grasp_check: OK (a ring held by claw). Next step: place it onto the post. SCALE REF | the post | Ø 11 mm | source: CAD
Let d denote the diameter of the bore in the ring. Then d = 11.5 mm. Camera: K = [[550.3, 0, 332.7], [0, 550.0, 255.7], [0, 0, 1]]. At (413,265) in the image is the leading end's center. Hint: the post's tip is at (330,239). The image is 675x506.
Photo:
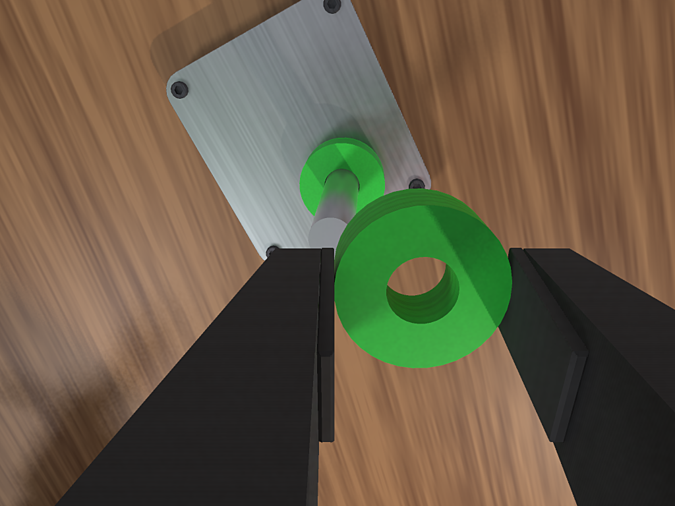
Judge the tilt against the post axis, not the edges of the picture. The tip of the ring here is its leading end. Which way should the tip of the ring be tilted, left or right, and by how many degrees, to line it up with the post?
Right, 3.8 degrees
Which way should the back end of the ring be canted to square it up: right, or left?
It should be canted left.
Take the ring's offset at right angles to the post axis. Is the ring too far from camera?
No
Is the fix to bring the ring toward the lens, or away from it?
Away from the lens, 7.7 mm.
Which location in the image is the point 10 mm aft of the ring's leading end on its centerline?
(421,288)
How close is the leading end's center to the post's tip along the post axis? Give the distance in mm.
33.6 mm
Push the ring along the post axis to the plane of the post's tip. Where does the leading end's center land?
(403,210)
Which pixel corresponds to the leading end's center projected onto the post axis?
(318,301)
